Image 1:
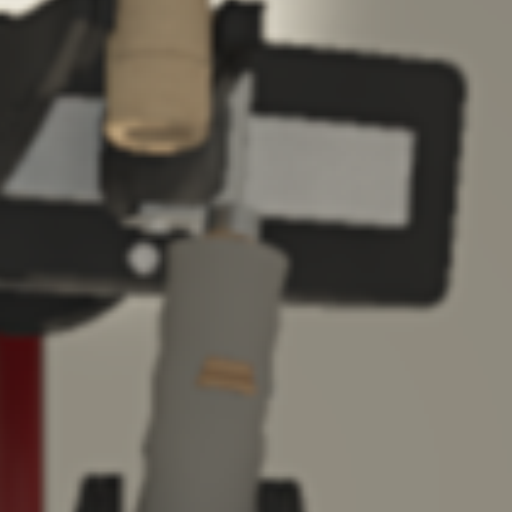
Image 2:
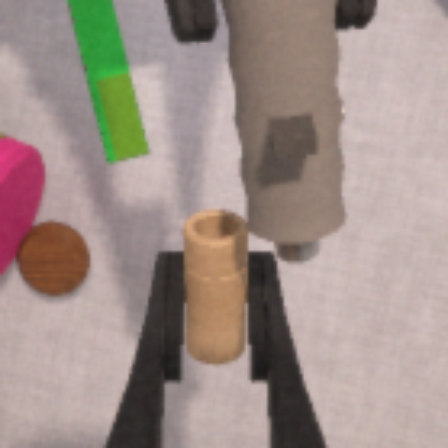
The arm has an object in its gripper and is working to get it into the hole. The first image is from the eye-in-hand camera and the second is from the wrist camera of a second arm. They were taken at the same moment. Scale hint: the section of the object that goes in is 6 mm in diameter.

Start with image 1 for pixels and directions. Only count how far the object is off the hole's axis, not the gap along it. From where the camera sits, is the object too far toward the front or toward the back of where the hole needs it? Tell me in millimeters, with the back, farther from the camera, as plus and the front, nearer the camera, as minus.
+14.4 mm

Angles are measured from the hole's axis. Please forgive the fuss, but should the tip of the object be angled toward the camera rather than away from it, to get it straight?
Yes

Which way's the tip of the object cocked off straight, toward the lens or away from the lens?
Away

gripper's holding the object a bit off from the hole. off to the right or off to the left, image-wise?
to the right

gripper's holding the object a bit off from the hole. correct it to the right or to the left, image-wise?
to the left

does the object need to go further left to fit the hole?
yes

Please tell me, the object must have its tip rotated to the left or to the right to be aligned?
To the left.

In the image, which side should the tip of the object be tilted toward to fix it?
Left

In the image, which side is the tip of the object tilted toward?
Right
